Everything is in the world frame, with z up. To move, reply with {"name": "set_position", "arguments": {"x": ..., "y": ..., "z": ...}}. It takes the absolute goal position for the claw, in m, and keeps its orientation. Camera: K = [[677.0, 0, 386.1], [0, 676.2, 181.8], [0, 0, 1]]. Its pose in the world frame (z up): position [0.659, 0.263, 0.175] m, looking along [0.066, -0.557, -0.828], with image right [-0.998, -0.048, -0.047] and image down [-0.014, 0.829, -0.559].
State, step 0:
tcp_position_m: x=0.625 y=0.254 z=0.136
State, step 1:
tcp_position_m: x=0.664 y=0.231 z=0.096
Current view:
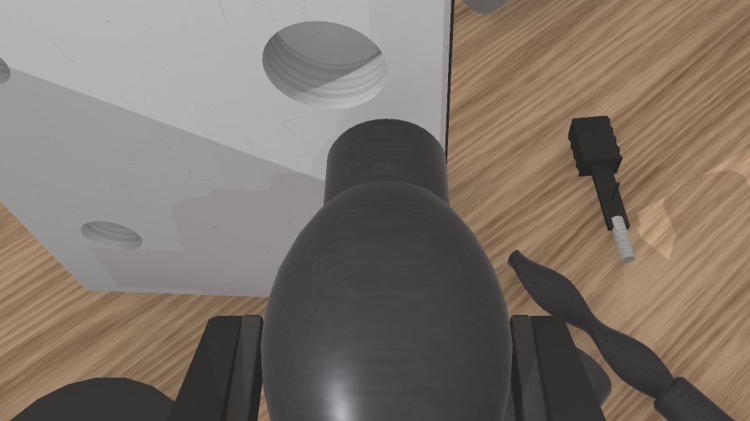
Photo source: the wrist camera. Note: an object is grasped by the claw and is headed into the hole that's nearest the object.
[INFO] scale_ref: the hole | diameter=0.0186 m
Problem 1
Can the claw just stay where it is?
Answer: {"name": "set_position", "arguments": {"x": 0.664, "y": 0.231, "z": 0.096}}
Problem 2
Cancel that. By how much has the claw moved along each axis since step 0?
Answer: x=0.039 y=-0.023 z=-0.040
